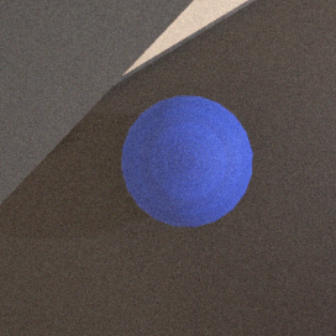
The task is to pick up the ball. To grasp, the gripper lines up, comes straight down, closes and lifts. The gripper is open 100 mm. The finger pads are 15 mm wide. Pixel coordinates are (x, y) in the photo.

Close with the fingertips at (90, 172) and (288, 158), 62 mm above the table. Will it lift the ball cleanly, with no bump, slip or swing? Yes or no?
No
